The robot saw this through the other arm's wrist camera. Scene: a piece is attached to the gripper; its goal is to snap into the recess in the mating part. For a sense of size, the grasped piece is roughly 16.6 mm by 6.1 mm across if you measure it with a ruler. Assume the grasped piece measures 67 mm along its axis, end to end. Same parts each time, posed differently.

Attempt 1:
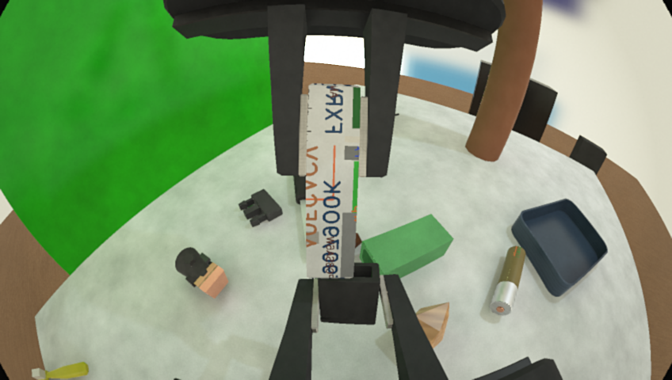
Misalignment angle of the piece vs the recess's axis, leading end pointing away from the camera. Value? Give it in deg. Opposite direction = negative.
-7
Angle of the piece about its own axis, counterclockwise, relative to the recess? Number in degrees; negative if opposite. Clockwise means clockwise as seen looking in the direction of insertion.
10
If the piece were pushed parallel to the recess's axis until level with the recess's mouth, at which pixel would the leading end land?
(330, 286)

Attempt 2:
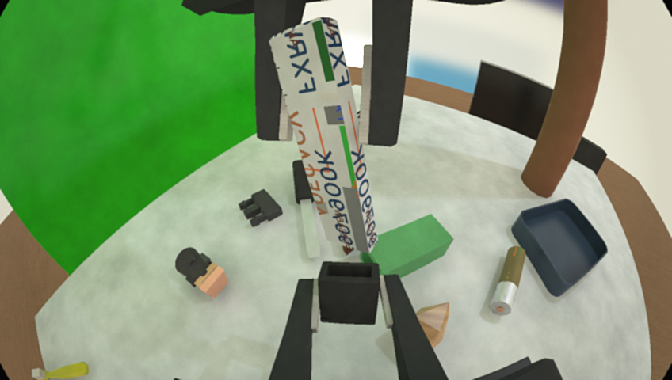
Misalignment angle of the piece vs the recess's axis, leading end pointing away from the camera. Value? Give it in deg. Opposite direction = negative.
16
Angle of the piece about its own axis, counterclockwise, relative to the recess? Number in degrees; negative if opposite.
-29
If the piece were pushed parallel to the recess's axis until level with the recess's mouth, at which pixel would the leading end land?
(351, 286)

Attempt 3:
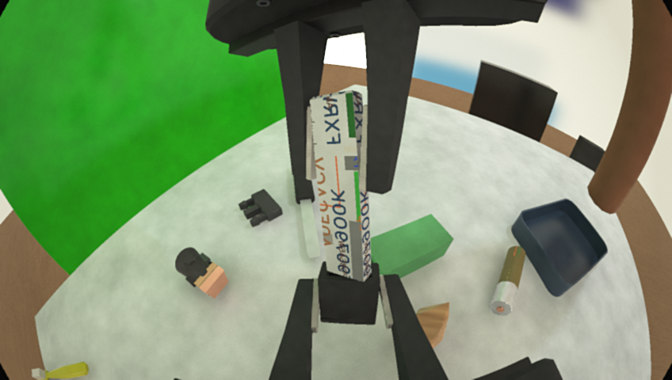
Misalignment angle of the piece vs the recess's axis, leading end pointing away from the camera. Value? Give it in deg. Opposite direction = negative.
0
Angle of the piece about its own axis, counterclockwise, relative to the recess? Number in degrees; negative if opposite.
-28
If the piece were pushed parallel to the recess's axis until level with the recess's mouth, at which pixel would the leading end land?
(348, 277)

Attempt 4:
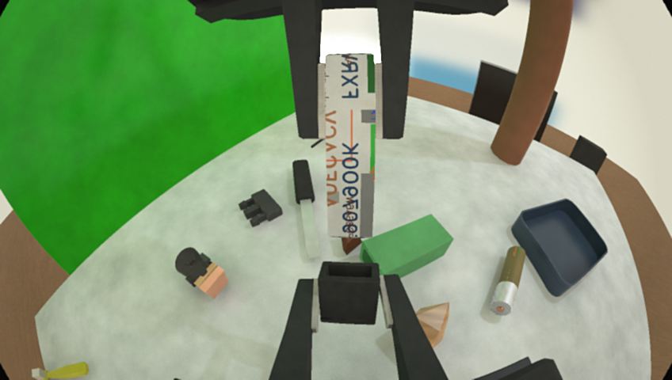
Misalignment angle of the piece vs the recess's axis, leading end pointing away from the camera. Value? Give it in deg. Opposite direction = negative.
0
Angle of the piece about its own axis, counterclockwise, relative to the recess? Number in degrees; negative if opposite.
0
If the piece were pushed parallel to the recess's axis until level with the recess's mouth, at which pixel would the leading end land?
(349, 271)

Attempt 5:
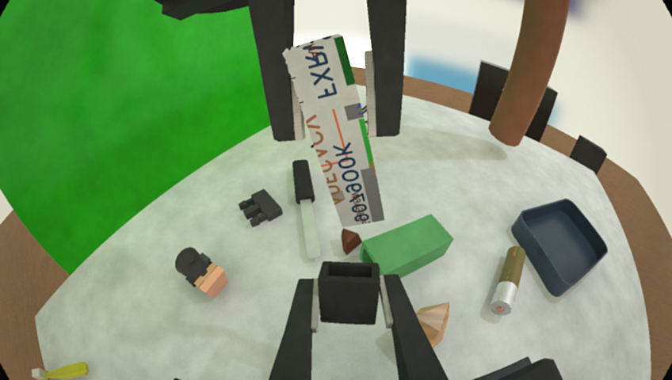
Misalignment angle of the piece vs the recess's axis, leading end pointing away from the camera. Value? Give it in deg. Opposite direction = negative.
22
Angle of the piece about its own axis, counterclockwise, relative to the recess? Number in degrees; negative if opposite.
1
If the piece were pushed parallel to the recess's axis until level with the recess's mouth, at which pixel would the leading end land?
(361, 265)

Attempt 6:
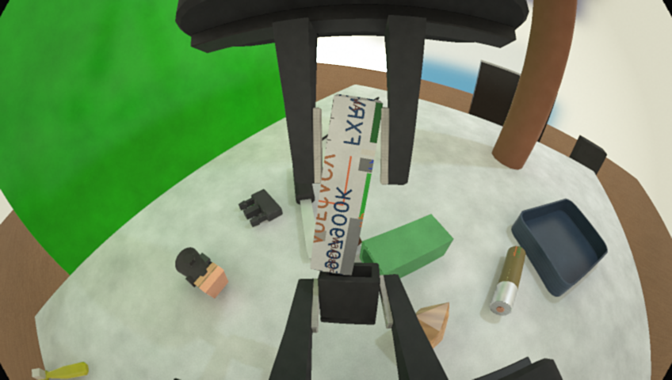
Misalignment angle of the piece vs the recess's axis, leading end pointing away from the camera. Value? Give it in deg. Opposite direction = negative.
-1
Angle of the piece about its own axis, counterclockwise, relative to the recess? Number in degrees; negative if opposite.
2
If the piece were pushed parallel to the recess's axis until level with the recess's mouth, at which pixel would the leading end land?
(331, 273)
